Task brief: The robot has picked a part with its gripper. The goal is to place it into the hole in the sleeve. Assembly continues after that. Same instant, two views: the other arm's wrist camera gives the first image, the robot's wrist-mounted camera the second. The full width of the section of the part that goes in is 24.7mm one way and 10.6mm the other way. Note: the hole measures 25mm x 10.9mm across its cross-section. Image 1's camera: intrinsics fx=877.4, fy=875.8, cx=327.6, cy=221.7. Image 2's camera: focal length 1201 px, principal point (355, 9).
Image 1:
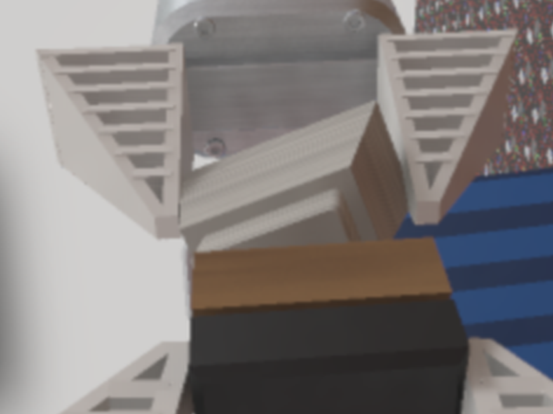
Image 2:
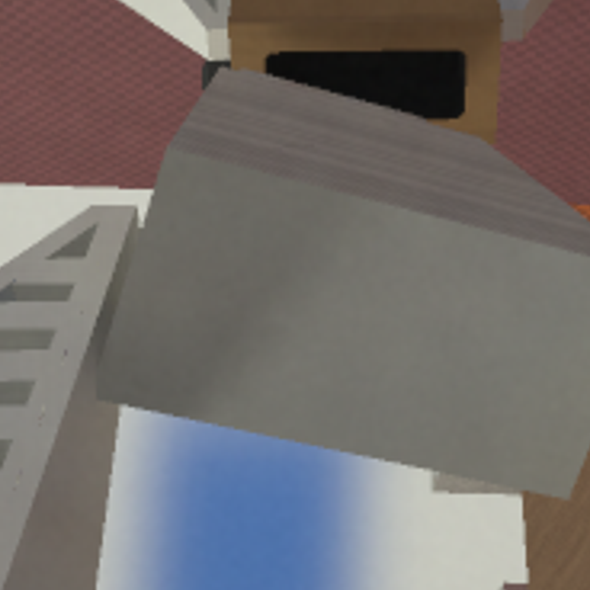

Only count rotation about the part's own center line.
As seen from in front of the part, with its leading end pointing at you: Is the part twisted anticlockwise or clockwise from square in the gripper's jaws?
anticlockwise
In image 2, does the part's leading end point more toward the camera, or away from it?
away
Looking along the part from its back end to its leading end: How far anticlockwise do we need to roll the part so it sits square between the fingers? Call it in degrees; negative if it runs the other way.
19
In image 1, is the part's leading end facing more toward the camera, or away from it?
toward
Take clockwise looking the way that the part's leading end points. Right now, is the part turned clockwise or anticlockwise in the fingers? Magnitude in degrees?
19° clockwise
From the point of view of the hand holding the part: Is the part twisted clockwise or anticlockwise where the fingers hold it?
clockwise
